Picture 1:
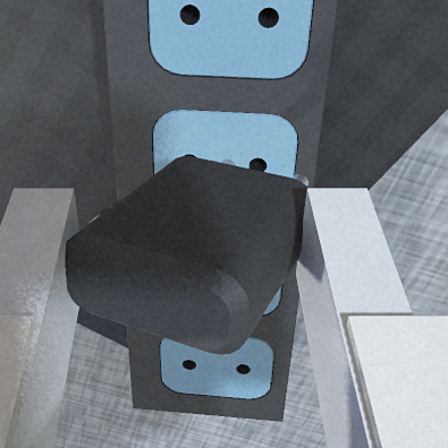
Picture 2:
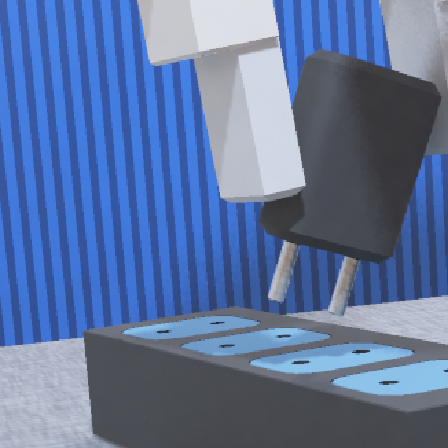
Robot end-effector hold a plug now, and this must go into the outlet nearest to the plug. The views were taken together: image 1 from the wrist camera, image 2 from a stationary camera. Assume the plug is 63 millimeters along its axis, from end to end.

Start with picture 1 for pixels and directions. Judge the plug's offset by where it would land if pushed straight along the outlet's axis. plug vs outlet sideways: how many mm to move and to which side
10.8 mm, left
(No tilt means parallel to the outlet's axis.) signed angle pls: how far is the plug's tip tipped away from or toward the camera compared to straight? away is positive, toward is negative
+8.0°
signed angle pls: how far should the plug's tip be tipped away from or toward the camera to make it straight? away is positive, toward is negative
-8.0°
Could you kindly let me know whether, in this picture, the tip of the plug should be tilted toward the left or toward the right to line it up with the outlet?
The tip should be tilted toward the left.
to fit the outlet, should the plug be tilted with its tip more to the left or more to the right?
left
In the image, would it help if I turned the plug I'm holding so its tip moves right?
No
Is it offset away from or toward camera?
Toward
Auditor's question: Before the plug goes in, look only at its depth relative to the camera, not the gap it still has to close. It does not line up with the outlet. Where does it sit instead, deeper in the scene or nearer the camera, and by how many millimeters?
Nearer the camera, 7.2 mm
